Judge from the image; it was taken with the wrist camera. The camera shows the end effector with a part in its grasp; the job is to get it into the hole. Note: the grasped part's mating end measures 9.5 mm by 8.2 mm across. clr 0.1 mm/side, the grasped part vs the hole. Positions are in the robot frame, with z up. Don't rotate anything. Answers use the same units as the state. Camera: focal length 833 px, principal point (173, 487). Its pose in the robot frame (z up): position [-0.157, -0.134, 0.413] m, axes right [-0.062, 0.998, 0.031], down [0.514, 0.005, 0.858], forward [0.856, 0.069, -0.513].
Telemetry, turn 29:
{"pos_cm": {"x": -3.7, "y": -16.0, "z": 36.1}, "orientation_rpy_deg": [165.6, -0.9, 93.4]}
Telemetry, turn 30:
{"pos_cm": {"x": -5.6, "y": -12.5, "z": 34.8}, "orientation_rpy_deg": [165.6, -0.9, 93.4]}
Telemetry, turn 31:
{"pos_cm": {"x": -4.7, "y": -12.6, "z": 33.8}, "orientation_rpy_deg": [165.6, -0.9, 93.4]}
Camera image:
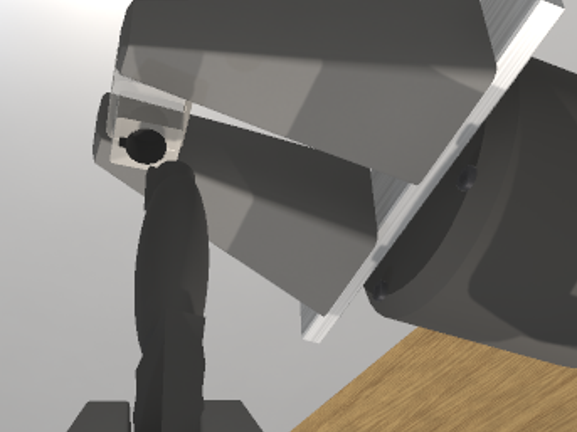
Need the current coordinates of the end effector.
{"x": -4.7, "y": -12.6, "z": 33.8}

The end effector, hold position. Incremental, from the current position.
{"x": 0.0, "y": 0.0, "z": 0.0}
